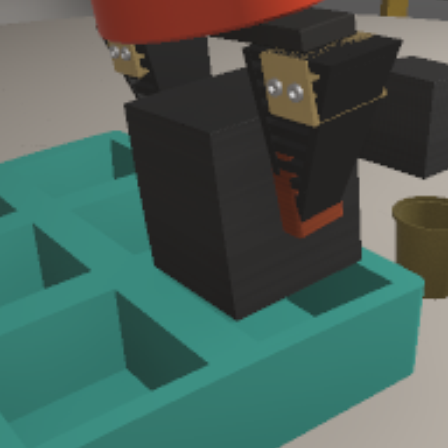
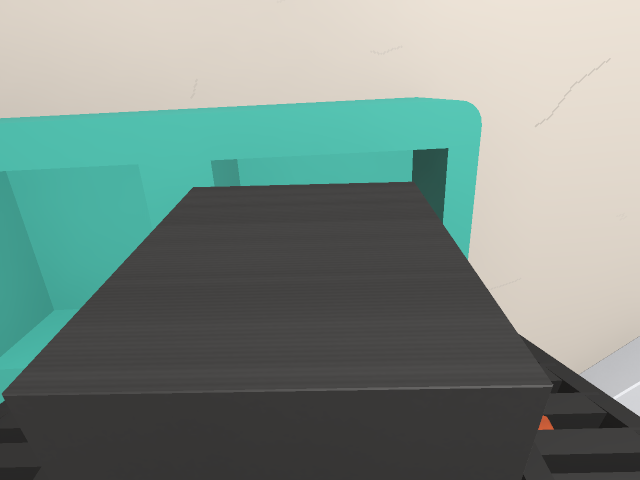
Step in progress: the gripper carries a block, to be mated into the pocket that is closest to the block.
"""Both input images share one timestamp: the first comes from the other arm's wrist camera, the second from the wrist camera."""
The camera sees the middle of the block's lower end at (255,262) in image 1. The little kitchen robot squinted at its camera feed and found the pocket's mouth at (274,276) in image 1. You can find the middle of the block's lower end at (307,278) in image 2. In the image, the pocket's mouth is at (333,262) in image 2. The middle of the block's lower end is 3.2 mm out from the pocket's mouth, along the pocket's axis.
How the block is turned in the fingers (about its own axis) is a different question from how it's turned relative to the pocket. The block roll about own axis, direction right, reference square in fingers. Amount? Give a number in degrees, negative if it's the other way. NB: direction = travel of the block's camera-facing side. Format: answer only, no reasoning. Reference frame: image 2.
0.9

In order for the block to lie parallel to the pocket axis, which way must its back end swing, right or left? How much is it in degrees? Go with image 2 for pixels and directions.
2.2° right

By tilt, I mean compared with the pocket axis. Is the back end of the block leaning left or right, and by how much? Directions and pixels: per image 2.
Left, 2.2°

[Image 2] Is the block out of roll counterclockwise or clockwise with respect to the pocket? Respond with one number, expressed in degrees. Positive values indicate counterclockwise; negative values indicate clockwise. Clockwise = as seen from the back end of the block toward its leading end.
-1.0

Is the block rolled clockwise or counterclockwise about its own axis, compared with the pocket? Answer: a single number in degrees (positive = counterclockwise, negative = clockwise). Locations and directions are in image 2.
-1.0

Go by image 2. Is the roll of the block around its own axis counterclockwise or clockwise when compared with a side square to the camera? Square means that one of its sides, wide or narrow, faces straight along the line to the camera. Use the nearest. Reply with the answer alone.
Counterclockwise

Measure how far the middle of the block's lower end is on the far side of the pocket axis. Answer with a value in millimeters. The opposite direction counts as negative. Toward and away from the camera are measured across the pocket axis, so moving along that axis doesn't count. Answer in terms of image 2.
2.4

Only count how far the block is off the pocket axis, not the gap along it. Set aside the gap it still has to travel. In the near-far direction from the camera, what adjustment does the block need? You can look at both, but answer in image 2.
Move it nearer the camera.

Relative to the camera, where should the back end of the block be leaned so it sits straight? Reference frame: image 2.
Toward the camera

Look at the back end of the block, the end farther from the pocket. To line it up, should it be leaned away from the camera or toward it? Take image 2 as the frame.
Toward it

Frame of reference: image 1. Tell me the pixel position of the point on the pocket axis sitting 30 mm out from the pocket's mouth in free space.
(274,192)

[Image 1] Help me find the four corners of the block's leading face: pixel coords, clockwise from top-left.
(154,266), (270,215), (361,260), (236,322)

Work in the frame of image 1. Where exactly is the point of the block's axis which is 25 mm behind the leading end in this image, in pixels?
(246,194)

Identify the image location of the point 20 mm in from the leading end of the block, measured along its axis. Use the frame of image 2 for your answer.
(304,329)

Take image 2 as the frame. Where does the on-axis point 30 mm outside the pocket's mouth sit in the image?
(343,329)

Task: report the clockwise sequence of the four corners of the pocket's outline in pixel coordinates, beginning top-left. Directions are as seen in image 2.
(210,160), (448,148), (433,345), (240,356)

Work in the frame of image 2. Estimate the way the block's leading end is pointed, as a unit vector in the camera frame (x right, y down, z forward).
[0.00, -0.45, 0.89]

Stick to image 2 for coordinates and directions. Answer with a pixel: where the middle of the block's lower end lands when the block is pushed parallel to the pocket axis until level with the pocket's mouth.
(307,272)

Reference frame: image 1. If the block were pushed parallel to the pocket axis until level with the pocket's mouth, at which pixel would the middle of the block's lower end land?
(255,270)

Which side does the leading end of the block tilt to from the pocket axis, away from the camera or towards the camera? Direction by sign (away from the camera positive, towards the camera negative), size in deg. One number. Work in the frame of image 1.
1.4

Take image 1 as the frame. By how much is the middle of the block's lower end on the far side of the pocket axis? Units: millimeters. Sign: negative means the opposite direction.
4.1

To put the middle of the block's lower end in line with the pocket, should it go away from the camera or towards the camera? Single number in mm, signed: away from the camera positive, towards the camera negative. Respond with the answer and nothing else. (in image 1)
-4.1

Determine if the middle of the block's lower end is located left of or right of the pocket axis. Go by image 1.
Left

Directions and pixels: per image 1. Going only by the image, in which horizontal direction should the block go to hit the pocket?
Rightward
